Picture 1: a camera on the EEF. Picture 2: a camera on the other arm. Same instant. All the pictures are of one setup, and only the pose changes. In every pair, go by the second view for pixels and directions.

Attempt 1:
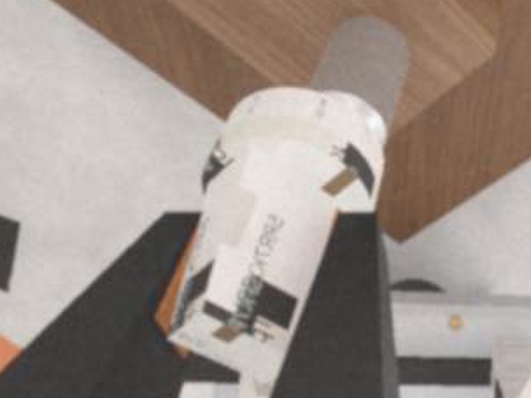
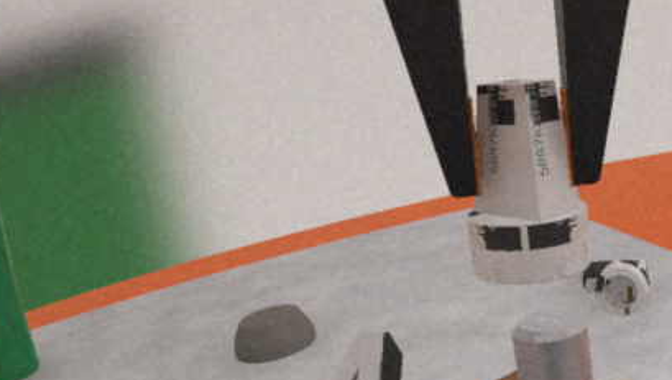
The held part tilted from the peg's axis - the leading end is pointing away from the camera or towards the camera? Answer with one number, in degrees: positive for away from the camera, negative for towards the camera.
+0.7
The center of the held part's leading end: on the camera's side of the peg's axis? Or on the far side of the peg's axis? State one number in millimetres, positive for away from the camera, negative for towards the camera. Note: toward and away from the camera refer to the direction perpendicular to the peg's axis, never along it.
+6
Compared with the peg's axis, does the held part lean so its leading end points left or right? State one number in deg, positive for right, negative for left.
-2.2
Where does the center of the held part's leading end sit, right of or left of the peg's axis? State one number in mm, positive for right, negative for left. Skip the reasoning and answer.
-2
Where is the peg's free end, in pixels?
(548, 319)
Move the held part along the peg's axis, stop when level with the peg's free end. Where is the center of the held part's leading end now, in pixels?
(538, 313)

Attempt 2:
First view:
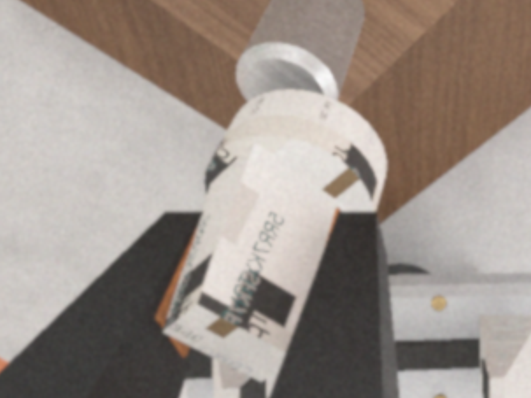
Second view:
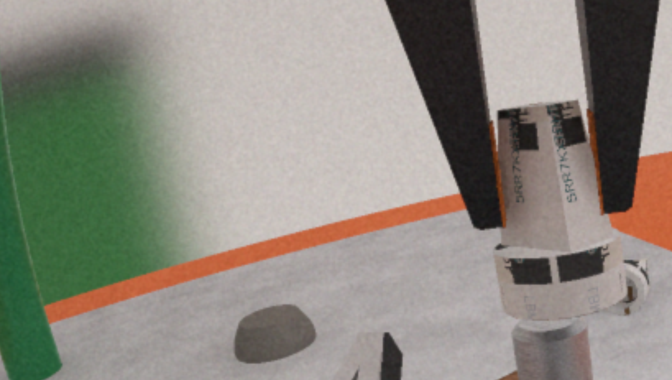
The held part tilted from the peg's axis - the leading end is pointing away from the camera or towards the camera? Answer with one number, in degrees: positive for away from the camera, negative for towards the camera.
-2.6
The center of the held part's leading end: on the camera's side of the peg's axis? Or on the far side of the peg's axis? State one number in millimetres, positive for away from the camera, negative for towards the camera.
-9
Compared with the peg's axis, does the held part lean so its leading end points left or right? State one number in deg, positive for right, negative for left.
+1.1
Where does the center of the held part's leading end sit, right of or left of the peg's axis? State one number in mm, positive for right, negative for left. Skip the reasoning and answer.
+4
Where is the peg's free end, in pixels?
(548, 319)
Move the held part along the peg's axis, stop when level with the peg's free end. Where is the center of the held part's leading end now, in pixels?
(568, 330)

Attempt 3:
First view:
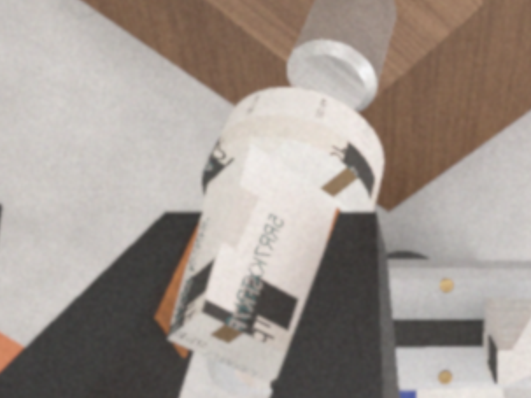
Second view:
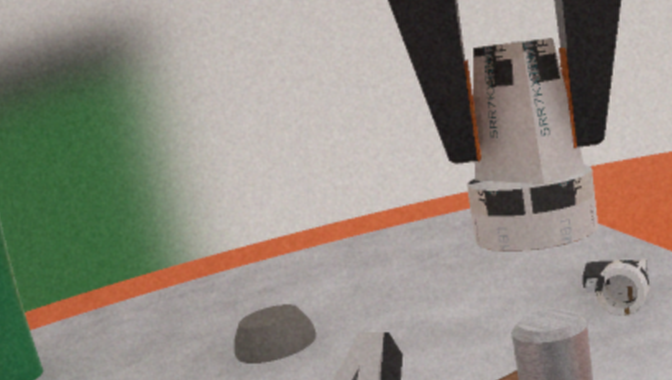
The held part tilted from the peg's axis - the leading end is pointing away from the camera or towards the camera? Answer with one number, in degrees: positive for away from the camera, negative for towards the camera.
0.0
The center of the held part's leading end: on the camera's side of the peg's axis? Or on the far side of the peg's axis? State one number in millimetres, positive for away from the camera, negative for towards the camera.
0
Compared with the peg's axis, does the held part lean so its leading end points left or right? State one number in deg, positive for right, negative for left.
0.0
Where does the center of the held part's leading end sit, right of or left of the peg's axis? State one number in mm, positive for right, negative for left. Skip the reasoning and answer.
0
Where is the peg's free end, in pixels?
(548, 319)
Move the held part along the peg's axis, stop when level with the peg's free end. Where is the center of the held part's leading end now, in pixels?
(548, 319)

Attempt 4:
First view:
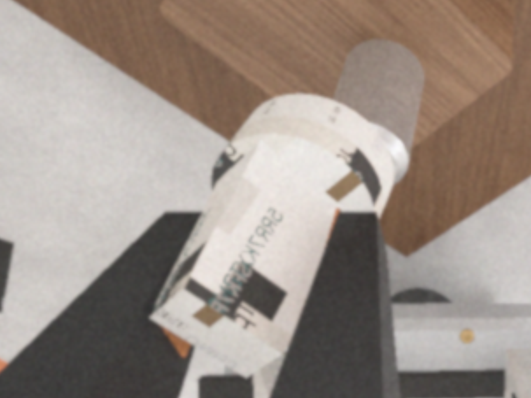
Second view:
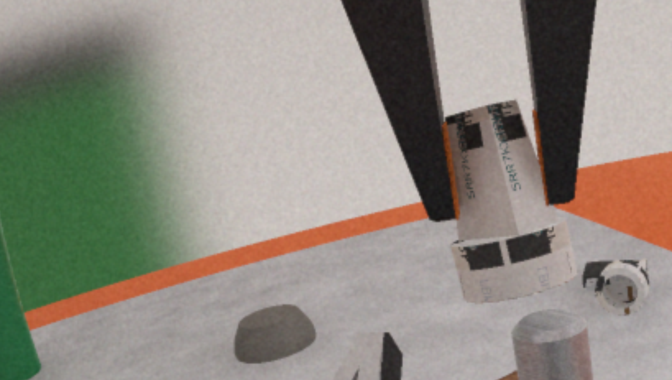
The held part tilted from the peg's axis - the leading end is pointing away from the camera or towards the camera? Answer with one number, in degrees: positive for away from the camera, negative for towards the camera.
-7.0
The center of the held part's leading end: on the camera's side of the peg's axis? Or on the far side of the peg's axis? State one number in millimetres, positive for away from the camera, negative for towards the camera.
+7
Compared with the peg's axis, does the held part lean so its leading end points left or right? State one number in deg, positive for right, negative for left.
+4.9
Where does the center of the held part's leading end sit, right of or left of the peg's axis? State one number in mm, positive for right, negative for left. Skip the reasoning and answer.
-5
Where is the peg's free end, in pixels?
(548, 319)
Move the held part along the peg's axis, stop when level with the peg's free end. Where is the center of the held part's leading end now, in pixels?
(524, 313)
